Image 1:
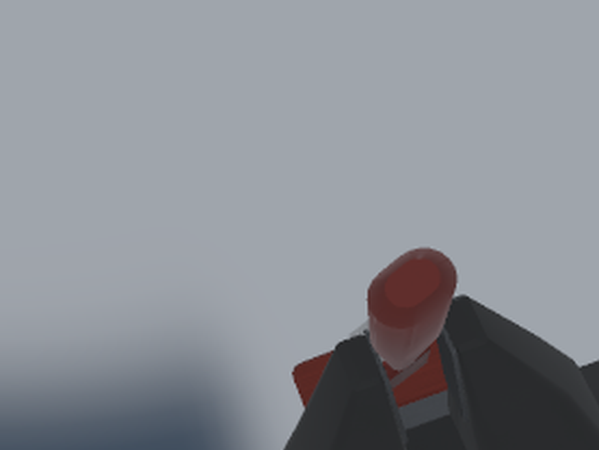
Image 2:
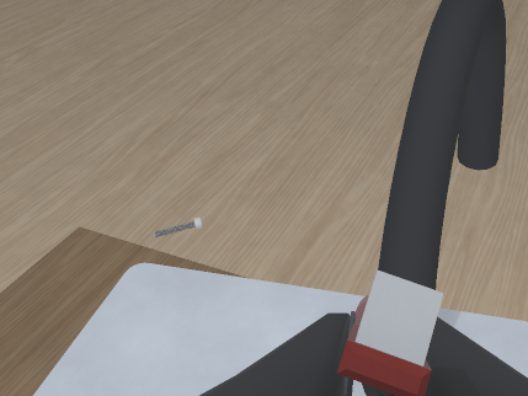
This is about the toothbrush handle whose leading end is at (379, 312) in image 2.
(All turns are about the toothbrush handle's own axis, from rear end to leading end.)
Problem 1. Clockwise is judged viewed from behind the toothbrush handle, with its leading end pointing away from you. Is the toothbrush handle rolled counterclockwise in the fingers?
no

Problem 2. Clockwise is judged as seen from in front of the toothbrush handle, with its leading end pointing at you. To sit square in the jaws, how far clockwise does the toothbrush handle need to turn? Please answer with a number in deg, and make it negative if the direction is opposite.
+18.1

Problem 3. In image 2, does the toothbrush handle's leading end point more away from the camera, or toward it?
away

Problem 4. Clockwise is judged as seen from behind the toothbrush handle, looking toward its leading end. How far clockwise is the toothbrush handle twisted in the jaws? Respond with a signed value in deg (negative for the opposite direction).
+18.1
